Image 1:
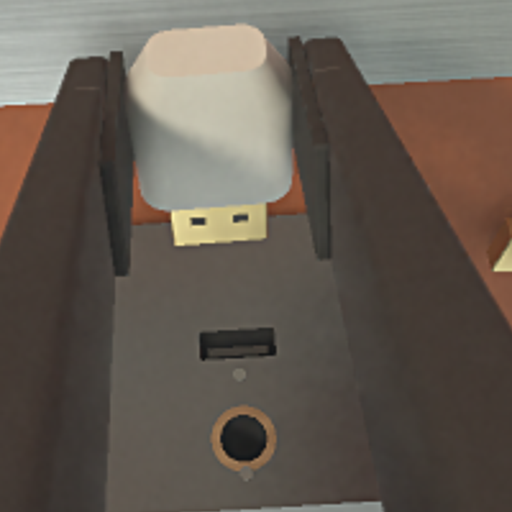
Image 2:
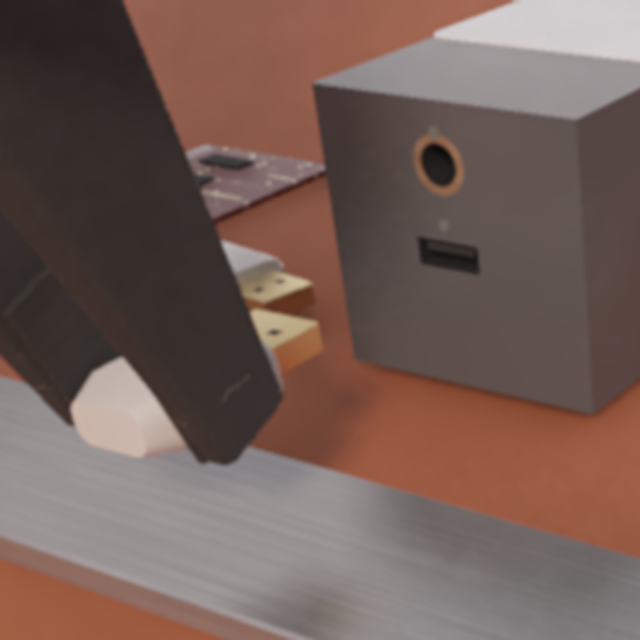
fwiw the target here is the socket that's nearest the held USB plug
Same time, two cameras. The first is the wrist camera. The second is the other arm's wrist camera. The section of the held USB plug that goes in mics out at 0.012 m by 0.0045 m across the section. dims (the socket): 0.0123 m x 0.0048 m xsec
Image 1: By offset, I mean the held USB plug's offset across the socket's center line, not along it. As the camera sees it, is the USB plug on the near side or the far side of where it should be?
the near side
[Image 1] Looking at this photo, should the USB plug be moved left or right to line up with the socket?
It should be moved right.
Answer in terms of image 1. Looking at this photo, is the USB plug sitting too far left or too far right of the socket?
It's sitting too far left.
